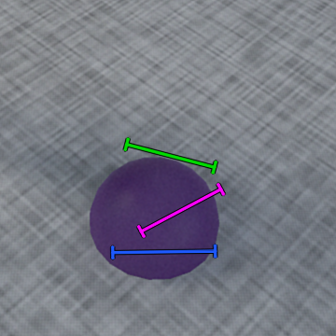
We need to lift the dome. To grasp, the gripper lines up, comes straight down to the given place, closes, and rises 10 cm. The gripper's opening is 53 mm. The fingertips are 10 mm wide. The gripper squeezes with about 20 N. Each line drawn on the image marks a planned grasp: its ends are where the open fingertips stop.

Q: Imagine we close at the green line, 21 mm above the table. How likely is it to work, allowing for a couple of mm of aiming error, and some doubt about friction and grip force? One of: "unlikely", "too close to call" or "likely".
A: unlikely
